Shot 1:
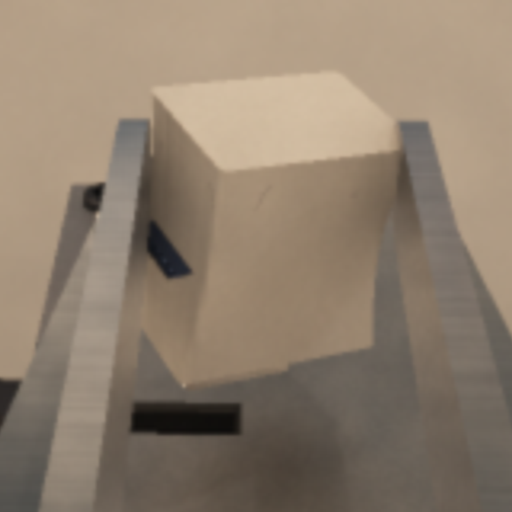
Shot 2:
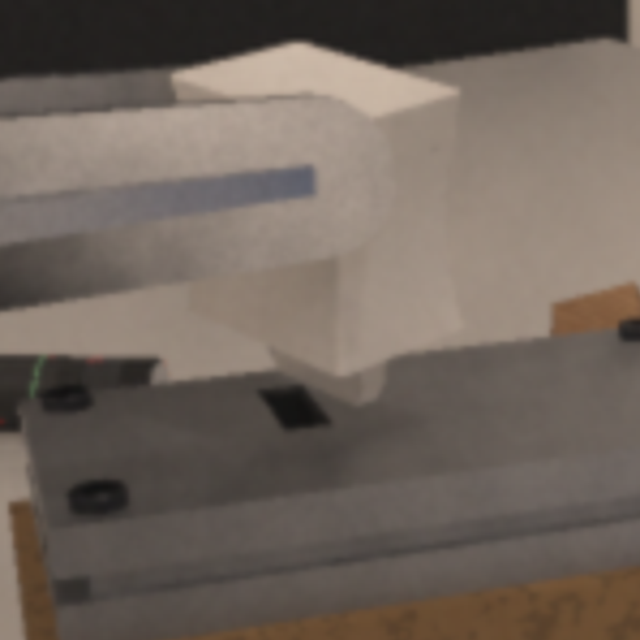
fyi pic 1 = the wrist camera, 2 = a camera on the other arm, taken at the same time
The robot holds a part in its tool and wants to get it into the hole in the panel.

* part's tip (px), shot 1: [232, 373]
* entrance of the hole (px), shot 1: [164, 418]
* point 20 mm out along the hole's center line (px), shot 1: [162, 273]
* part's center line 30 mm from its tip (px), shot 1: [276, 156]
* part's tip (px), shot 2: [326, 384]
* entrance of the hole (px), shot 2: [293, 406]
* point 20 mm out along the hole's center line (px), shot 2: [280, 239]
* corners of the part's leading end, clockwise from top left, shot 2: [277, 370], [296, 362], [376, 398], [357, 406]
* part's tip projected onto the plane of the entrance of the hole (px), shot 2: [328, 422]
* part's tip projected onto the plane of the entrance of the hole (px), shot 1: [232, 404]
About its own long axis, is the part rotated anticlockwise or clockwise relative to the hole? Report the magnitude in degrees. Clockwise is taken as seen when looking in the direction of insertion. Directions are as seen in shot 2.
anticlockwise, 29°
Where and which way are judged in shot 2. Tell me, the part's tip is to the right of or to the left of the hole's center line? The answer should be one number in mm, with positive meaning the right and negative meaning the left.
3.9
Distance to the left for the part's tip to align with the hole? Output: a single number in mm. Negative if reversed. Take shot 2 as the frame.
3.9
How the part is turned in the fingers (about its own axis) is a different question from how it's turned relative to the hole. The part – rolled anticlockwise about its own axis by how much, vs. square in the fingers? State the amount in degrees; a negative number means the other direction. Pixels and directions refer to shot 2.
29
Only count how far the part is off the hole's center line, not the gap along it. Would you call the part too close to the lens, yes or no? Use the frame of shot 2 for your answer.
Yes
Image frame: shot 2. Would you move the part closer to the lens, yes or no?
No
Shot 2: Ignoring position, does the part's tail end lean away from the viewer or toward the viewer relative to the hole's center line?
toward
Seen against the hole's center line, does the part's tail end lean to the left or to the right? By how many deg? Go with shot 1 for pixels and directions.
right, 10°
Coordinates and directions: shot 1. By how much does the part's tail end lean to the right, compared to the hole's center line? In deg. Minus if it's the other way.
10
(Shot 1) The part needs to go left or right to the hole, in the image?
Left
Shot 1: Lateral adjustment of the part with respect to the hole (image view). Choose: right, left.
Left
